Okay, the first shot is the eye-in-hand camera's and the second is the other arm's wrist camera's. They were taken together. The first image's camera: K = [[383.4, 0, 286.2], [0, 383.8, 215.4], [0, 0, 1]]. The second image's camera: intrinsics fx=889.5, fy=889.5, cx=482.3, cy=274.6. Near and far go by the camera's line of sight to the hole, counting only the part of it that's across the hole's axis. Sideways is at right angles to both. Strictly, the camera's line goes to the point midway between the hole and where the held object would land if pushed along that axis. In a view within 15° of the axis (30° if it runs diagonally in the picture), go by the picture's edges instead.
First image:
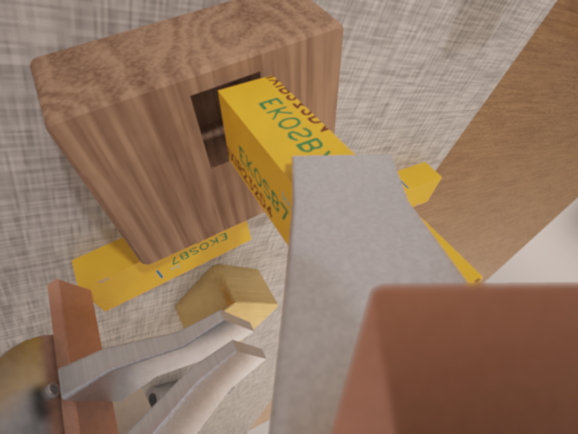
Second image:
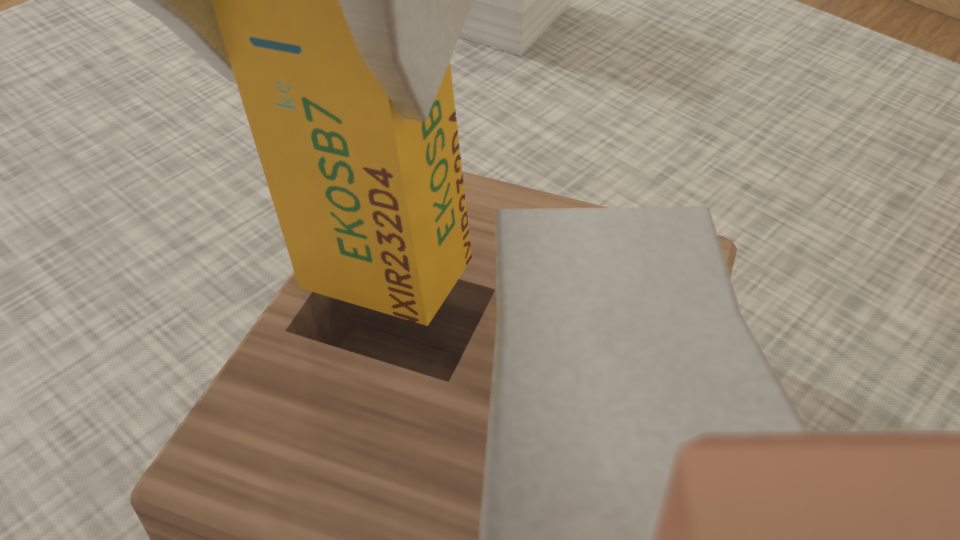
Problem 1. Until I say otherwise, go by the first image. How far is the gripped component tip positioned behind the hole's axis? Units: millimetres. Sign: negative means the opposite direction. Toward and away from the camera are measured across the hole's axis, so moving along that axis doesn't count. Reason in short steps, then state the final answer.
The first image: tip at (249, 119), hole at (233, 123)
The second image: tip at (386, 274), hole at (392, 309)
Let g be the gap along the axis, d the offset away from the first image's camera, and s the offset to the right in the first image
s ≈ 5.1 mm
In the first image it looks 1.9 mm out along the axis: 0.68 g + 0.73 d - 0.02 s = 1.9
In the second image it looks -0.5 mm across the axis (right is positive): 0.99 d + 0.14 s = -0.5
Solving: g = 4.3 mm, d = -1.2 mm
=> -1.2
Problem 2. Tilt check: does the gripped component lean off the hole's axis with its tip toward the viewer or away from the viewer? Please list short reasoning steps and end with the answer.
If it were straight, the gripped component would be seen about 44° from end-on
It's seen about 39° from end-on
Its rear end leans 44 - 39 = 5° toward the viewer, so its tip points away from the viewer
=> Away
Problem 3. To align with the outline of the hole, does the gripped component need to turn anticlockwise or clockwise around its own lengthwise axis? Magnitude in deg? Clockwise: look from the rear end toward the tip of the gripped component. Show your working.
Across its tip, its midline runs from (223, 127) to (273, 112)
Matched to the hole, that would run from (224, 129) to (273, 110)
So it's rolled about 4° clockwise
=> Anticlockwise, 4 degrees
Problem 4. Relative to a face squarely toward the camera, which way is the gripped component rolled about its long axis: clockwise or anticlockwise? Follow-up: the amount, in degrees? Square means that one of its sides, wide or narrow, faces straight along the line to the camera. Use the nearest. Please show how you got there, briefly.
Across its tip, its midline runs from (223, 127) to (273, 112)
Square to the camera, that would run from (228, 137) to (270, 101)
So it's rolled about 28° clockwise
=> Clockwise, 28 degrees
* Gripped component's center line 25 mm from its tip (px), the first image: (284, 162)
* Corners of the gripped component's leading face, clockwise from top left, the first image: (217, 90), (272, 74), (275, 143), (229, 159)
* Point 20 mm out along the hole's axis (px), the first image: (259, 160)
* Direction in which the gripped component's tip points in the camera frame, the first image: [-0.47, -0.65, 0.59]
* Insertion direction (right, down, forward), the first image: [-0.48, -0.70, 0.52]
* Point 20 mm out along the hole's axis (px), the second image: (385, 230)
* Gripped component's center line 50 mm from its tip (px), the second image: (335, 29)
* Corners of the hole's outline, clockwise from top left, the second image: (344, 246), (495, 289), (448, 382), (284, 331)
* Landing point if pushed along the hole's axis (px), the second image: (387, 289)
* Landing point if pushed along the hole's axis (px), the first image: (244, 112)
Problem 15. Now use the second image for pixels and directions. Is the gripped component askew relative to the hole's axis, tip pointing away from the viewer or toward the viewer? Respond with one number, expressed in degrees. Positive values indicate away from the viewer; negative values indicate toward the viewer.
-2
